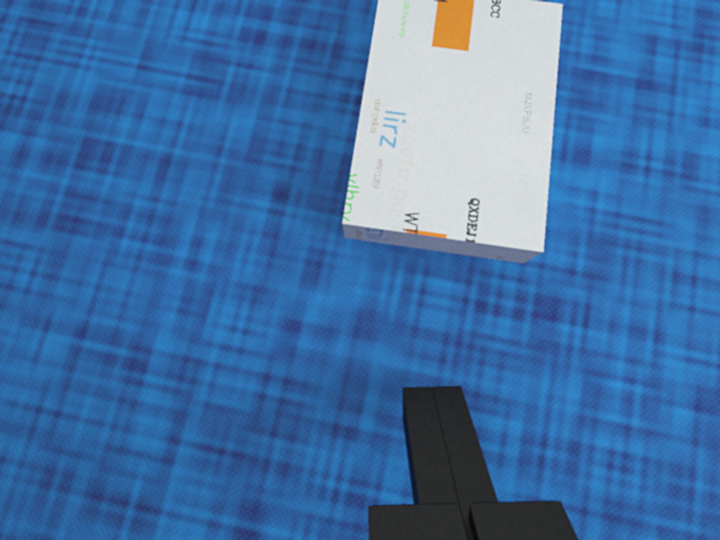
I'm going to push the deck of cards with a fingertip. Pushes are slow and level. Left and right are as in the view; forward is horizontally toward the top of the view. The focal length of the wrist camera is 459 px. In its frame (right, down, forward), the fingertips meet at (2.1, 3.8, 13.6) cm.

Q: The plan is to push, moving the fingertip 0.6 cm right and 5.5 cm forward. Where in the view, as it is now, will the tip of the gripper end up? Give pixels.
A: (444, 217)

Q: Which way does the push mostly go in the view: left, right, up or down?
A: up

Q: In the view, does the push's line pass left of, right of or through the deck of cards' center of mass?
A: Through it

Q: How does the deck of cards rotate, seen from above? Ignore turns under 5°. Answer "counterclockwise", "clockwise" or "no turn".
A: no turn

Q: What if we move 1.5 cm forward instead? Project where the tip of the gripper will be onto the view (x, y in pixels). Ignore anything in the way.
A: (428, 344)

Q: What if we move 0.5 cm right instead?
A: (447, 397)

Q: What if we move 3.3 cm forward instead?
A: (428, 285)
